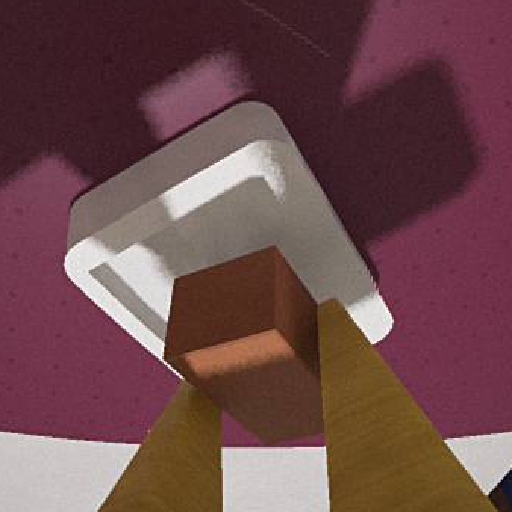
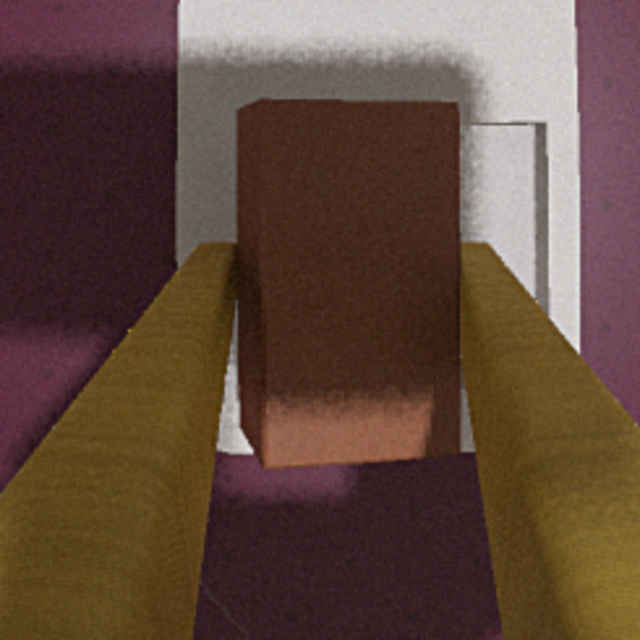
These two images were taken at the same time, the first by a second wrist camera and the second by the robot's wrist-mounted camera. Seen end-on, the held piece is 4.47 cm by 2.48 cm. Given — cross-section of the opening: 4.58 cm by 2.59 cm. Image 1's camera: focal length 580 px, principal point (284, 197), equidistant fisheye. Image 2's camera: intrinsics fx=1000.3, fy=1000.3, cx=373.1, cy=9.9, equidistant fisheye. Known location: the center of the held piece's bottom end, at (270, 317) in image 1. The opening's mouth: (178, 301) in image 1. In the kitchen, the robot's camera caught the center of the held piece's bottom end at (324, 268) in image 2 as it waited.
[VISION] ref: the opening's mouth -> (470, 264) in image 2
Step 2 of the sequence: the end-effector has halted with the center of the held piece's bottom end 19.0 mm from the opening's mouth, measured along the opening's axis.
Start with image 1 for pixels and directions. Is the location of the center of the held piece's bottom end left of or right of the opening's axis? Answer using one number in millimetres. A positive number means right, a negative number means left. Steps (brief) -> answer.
Leading end at (270, 317), opening at (178, 301)
Gap along the axis ≈ 19.0 mm
Pushed straight in, it lands at (255, 265)
Its miss has a component of 82.0 px right
Scale that way ≈ 3.78 px/mm
Offset = 82.0 / 3.78 = 21.7 mm
So: 21.7
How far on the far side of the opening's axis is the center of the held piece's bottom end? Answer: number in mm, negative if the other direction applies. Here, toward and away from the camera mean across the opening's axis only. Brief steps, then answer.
Leading end at (270, 317), opening at (178, 301)
Gap along the axis ≈ 19.0 mm
Pushed straight in, it lands at (255, 265)
Its miss has a component of 20.8 px closer to the camera
Scale that way ≈ 2.72 px/mm
Offset = 20.8 / 2.72 = 7.6 mm
So: -7.6
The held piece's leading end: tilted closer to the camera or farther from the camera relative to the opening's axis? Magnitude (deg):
closer, 5°
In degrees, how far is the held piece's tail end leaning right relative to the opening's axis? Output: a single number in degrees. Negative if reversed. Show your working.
Leading end at (270, 317)
20 mm back along its center line: (269, 390)
If it were straight, that would be at (289, 383)
The difference has a component of 20.2 px left
At about 4.65 px/mm, that's 20.2 / 4.65 = 4.3 mm
Its tail end leans asin(4.3 / 20) = 12° that way, so its leading end points right
So: -12
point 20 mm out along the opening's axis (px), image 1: (186, 358)
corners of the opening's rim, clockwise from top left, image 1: (87, 271), (171, 223), (260, 325), (185, 362)
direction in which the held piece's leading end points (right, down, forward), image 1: [-0.01, -0.66, 0.75]
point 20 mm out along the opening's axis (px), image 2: (487, 276)
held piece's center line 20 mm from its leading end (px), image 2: (359, 283)
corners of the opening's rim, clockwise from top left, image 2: (388, 123), (547, 121), (548, 398), (390, 404)
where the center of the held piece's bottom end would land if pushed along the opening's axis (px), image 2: (326, 257)
